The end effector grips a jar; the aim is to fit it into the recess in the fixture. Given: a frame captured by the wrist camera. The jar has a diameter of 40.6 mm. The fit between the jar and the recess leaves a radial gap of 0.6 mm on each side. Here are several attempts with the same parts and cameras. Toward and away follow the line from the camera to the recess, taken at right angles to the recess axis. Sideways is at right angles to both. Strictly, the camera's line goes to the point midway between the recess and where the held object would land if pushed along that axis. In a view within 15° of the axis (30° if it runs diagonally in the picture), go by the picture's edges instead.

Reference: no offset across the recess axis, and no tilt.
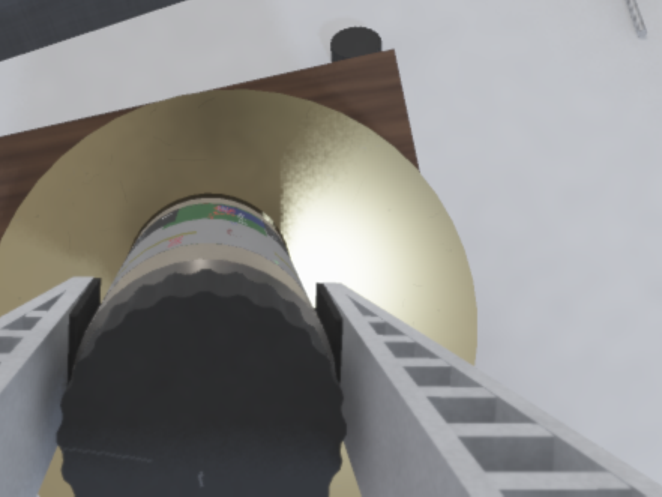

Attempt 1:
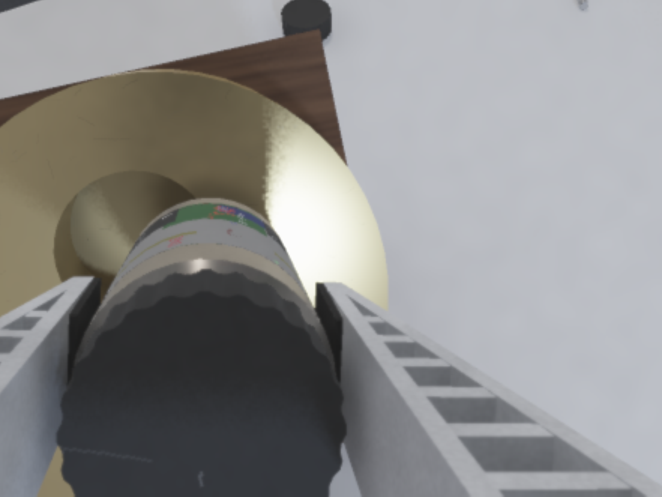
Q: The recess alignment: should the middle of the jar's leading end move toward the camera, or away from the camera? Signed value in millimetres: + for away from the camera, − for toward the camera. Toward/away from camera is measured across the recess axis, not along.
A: -1.5

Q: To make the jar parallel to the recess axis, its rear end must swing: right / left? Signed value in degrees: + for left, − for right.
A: -2

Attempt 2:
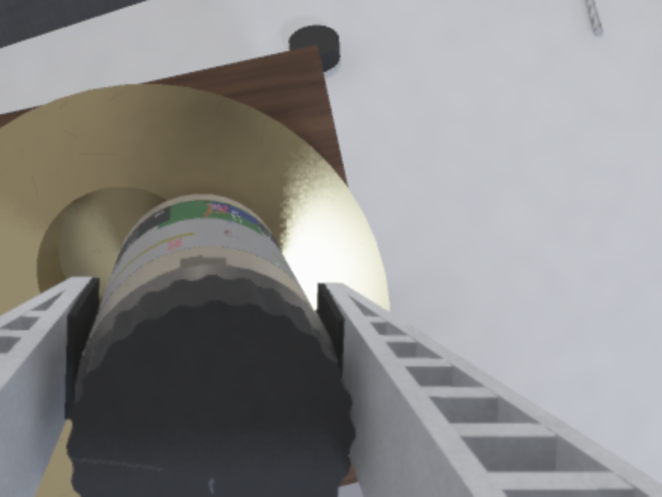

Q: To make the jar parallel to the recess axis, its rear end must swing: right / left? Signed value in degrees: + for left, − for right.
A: 3

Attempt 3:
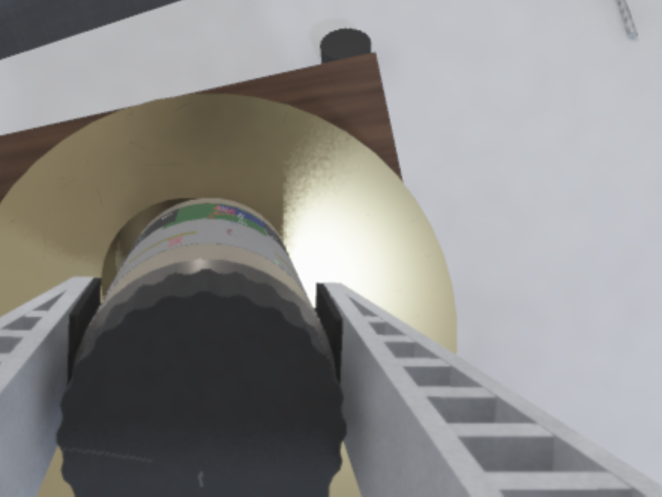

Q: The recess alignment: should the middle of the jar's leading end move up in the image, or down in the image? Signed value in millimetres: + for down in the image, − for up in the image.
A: 1.0

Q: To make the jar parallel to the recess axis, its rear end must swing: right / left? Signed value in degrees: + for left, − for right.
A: 0

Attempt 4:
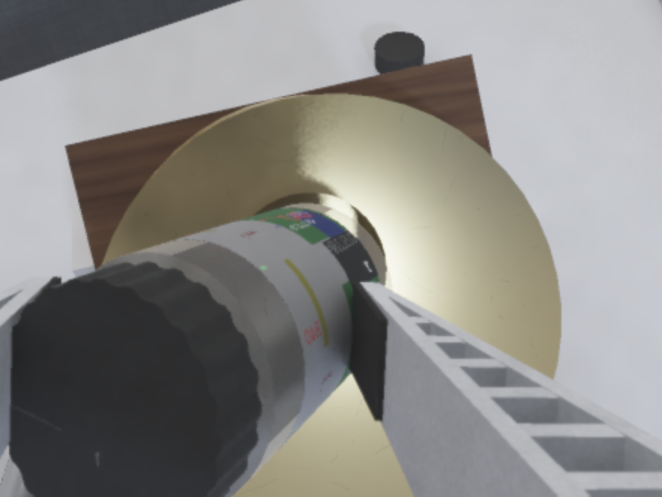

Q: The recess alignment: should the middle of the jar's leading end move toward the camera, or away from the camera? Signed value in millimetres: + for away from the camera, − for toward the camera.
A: 0.3

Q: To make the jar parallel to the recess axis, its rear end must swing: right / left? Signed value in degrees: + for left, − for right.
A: -25

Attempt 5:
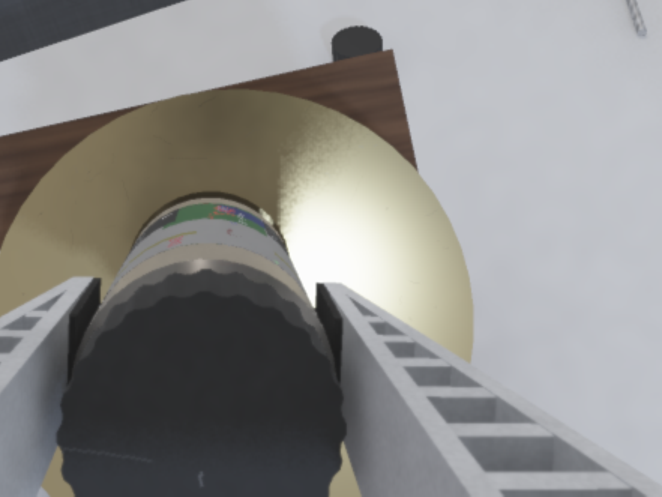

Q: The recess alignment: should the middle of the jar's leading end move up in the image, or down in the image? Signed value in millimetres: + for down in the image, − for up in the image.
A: 0.0

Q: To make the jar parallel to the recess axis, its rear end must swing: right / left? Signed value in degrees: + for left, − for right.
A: 0

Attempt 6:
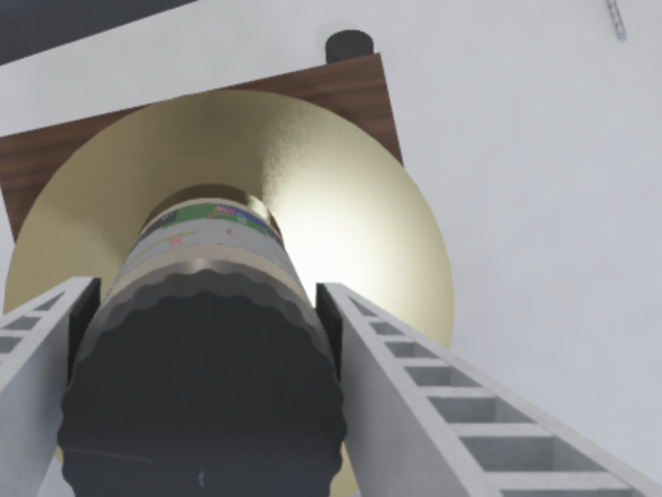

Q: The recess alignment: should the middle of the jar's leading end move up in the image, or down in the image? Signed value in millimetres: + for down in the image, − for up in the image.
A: -0.1

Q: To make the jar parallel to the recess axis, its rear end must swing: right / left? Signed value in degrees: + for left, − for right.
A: 0

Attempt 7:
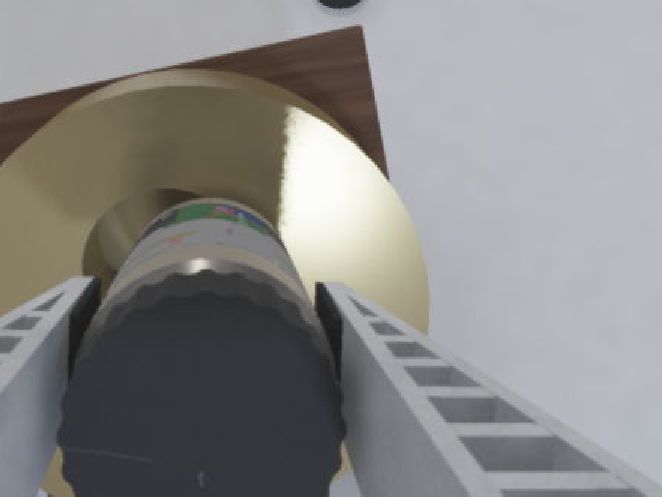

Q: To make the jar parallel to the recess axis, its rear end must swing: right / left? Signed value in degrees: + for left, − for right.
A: -1
